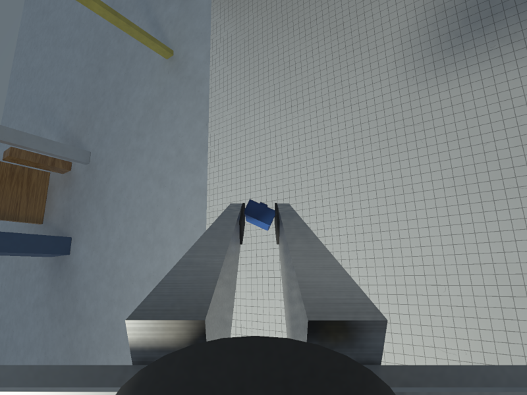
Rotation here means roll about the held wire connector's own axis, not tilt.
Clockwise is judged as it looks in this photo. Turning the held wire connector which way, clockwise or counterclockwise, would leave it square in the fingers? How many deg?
25° counterclockwise
